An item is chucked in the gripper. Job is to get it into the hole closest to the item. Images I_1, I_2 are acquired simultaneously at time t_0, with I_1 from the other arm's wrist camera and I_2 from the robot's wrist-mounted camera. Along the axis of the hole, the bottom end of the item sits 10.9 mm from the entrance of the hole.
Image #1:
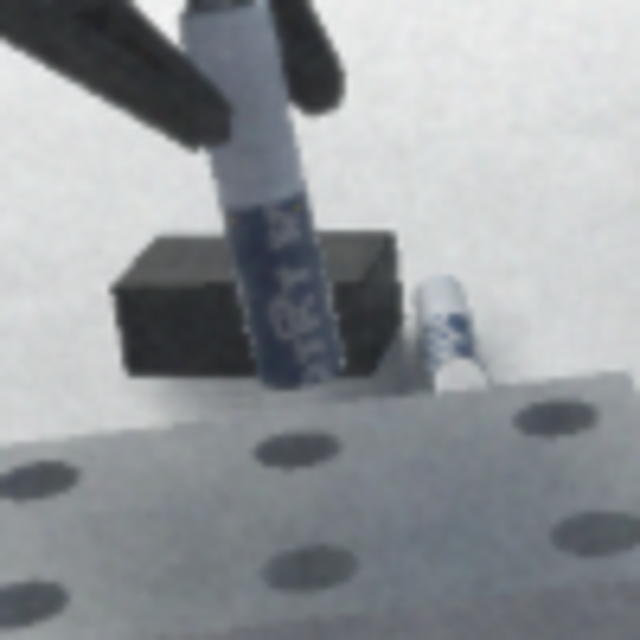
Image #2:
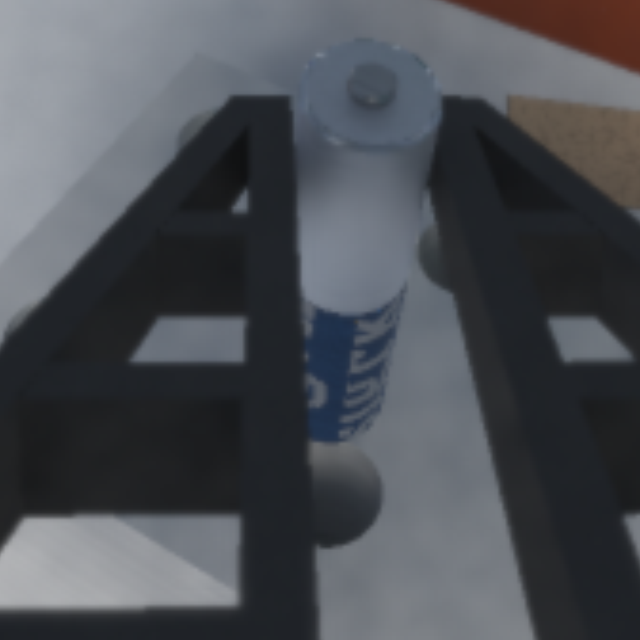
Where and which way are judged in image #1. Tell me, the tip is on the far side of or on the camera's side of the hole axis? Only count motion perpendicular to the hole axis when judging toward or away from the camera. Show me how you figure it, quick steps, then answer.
Image #1: tip at [303, 375], hole at [297, 449]
Image #2: tip at [326, 390], hole at [324, 490]
Let g be the gap along the axis, d the offset away from image #1's camera, and s the offset to the right in image #1
s ≈ 1.8 mm
In image #1 it looks 8.7 mm out along the axis: 0.91 g + 0.41 d = 8.7
In image #2 it looks 8.5 mm out along the axis: 0.5 g - 0.78 d + 0.38 s = 8.5
Solving: g = 10.9 mm, d = -3.0 mm
So: camera's side
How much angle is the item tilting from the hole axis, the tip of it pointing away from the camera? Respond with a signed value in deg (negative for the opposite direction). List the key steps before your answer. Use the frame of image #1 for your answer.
If it were straight, the item would be seen about 68° from end-on
It's seen about 72° from end-on
Its top leans 72 - 68 = 4° away from the camera, so its tip points towards the camera
So: -4
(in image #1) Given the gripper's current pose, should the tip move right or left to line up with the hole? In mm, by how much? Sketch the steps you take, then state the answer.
Tip at [303, 375], hole at [297, 449]
Gap along the axis ≈ 10.9 mm
Pushed straight in, it lands at [313, 457]
Its miss has a component of 14.7 px right
Scale that way ≈ 8.12 px/mm
Offset = 14.7 / 8.12 = 1.8 mm
So: left, 1.8 mm
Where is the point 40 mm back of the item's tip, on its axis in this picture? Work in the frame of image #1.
[228, 39]
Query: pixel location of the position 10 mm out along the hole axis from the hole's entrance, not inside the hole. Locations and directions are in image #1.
[287, 374]
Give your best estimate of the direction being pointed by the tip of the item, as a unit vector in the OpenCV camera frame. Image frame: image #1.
[0.18, 0.87, 0.46]
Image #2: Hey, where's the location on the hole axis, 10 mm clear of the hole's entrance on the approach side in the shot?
[327, 430]
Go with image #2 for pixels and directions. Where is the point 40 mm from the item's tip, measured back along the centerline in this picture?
[366, 125]
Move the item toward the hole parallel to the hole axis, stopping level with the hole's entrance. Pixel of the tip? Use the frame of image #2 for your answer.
[323, 456]
